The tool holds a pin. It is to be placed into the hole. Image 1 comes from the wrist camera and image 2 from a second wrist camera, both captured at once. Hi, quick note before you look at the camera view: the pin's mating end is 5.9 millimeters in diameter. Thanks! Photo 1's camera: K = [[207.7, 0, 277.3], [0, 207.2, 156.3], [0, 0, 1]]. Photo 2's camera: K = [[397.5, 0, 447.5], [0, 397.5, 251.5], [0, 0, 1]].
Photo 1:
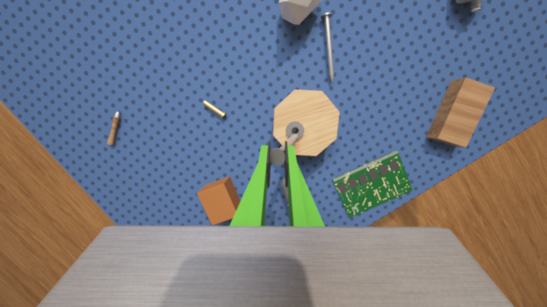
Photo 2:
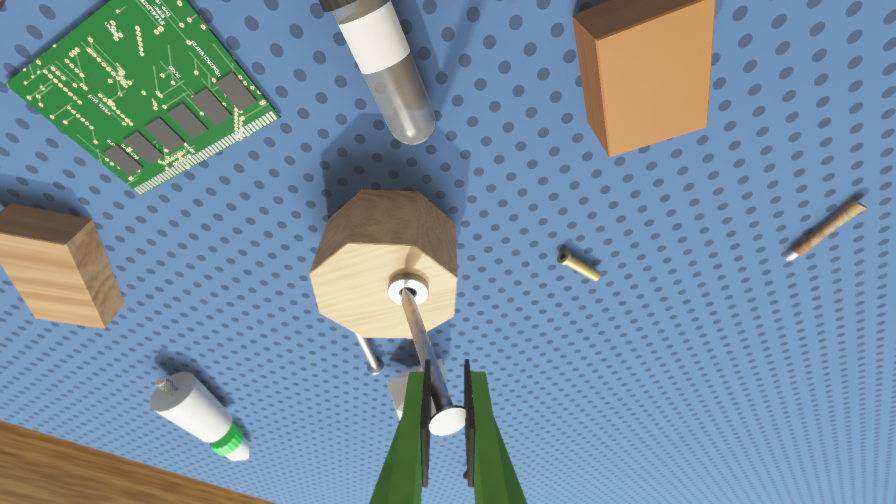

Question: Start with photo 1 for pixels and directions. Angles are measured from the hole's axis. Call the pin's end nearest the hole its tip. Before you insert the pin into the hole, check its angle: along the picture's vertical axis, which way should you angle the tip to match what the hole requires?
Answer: Down
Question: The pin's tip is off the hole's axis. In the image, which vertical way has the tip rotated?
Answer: Up
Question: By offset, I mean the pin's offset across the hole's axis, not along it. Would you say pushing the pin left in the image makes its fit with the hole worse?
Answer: No
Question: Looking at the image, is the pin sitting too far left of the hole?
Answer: No
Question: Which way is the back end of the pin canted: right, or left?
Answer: It's canted left.
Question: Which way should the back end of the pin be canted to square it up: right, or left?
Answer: It should be canted right.
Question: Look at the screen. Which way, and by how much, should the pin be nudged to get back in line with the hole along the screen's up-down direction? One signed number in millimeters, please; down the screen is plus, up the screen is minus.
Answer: -4.0 mm
